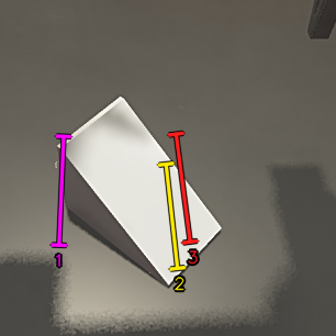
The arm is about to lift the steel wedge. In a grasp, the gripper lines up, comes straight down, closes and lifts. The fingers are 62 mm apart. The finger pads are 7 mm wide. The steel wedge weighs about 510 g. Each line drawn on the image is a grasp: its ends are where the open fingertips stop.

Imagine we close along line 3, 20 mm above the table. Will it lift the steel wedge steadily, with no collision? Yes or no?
No
